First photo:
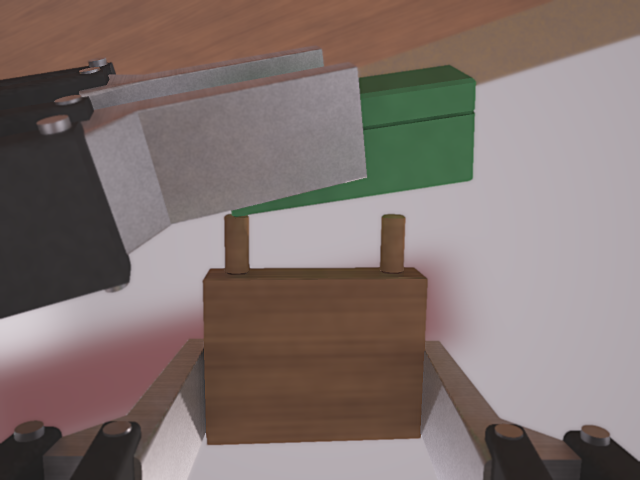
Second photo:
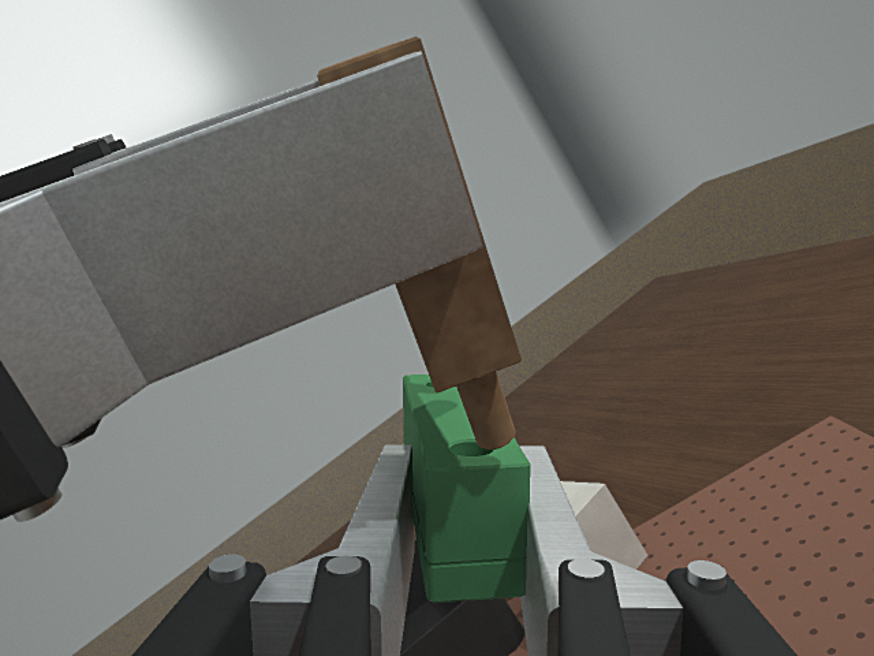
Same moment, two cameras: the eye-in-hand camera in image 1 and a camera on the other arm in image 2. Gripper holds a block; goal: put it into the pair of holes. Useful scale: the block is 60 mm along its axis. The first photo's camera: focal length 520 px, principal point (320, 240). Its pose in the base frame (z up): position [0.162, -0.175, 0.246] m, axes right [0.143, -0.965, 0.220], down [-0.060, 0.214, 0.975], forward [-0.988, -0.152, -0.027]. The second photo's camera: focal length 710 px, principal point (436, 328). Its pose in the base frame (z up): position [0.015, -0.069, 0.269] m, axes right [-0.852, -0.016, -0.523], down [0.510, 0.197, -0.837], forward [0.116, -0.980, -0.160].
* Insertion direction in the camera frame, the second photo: [0.01, 0.98, 0.20]
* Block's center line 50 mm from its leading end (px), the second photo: (378, 120)
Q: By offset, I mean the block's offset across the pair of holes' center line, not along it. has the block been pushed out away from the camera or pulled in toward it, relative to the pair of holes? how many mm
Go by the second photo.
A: pulled in toward the camera, 9 mm
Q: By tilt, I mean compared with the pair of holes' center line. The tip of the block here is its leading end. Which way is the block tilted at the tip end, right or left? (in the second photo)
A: Right
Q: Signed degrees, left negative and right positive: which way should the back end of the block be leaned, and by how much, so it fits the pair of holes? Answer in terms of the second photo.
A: +18°
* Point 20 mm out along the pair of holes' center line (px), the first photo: (355, 254)
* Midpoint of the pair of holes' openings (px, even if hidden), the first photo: (348, 185)
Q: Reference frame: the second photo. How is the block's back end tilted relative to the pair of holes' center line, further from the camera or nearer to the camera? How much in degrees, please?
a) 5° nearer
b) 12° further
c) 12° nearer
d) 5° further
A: c
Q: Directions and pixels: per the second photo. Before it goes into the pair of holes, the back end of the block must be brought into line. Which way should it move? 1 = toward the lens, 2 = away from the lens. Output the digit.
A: 2
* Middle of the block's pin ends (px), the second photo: (471, 386)
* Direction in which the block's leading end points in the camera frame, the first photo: [0.01, -0.99, -0.16]
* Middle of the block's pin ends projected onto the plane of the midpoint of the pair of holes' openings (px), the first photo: (312, 187)
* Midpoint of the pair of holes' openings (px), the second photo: (454, 410)
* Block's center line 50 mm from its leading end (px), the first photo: (314, 396)
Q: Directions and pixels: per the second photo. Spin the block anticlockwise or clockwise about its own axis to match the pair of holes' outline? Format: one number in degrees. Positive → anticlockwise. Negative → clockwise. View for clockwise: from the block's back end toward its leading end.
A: -1
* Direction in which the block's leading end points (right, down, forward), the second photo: [0.31, 0.87, 0.37]
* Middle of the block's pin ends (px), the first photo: (315, 214)
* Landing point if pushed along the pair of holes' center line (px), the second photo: (471, 425)
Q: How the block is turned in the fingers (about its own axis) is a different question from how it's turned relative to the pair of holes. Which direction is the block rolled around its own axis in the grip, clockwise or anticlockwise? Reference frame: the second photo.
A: Clockwise
